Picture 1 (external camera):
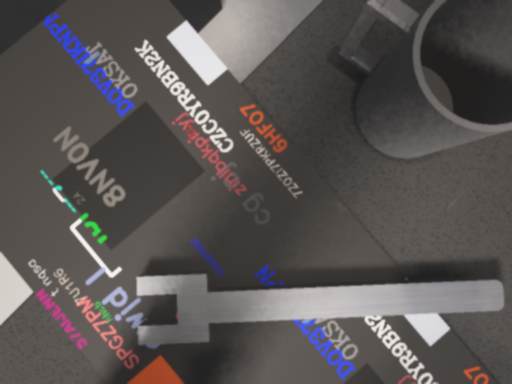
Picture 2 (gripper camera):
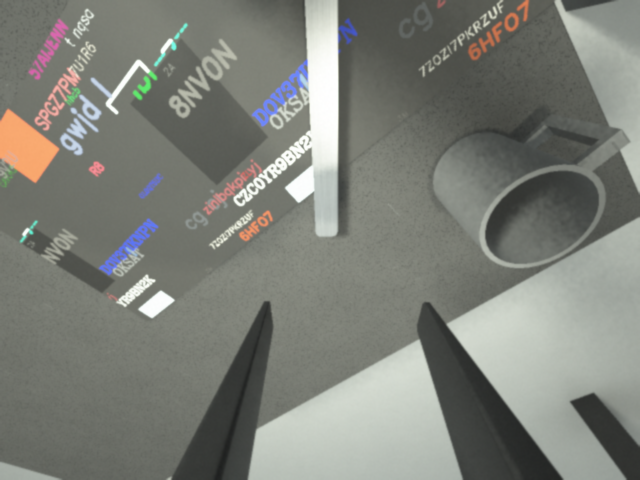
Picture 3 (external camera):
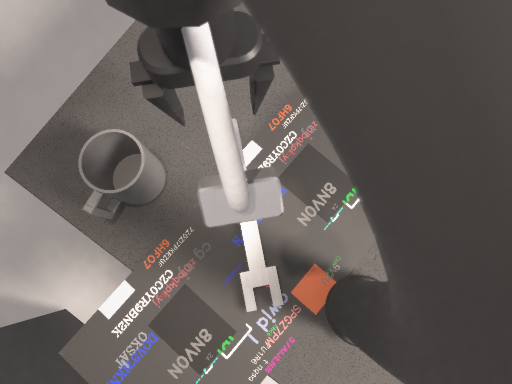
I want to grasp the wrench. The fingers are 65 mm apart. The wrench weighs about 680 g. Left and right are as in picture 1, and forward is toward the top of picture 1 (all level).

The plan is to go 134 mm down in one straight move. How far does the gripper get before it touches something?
All the way
